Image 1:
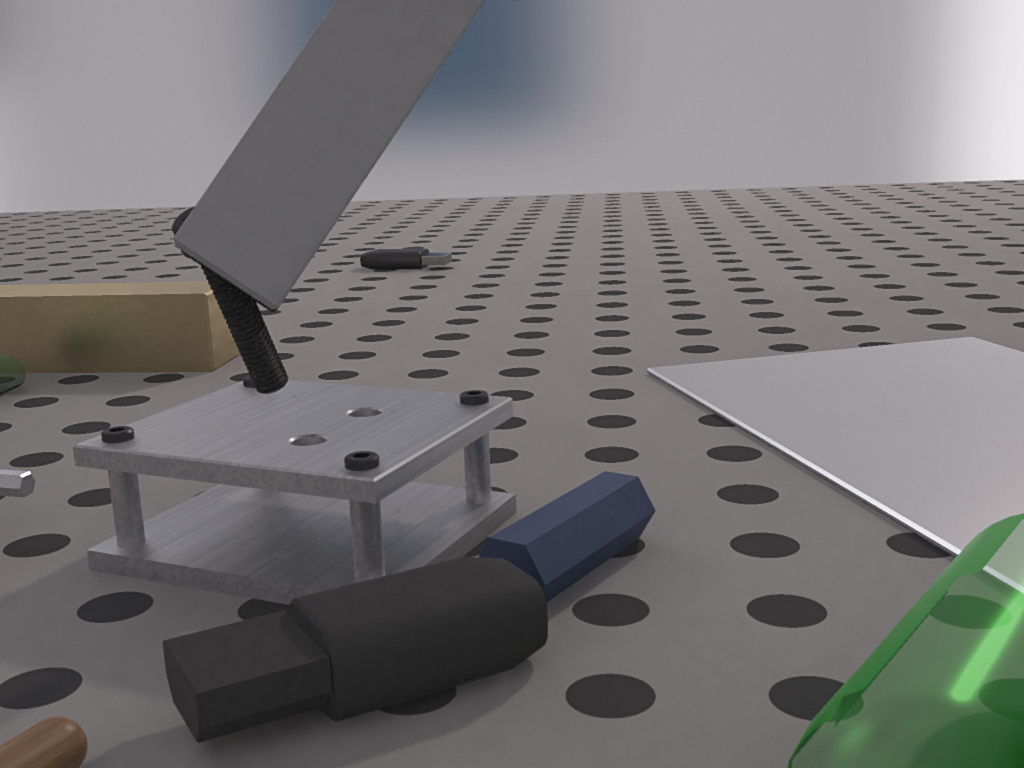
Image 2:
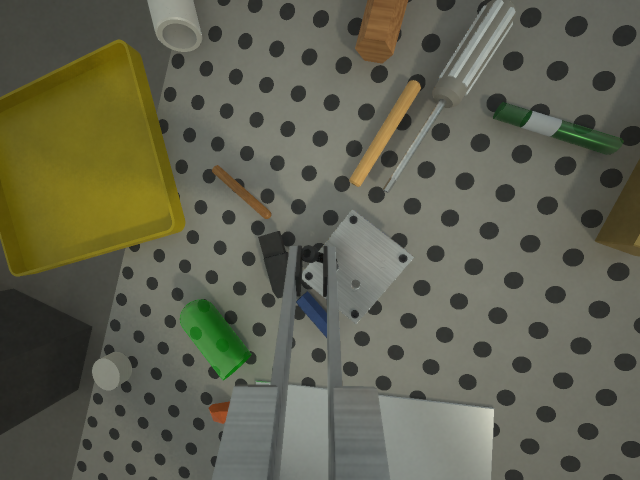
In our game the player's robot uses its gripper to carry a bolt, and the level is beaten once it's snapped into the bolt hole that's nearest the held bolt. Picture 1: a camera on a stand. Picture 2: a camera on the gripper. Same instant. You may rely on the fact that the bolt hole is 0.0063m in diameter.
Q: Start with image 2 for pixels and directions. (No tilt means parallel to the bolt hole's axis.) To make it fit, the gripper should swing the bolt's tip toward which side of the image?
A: Left

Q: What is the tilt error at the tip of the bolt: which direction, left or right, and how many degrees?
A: Right, 19°

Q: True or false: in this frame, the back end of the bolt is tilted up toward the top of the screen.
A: True

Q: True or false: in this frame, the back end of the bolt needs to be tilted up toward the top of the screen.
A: False

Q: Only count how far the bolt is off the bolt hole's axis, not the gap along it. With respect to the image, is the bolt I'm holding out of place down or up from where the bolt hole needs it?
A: up
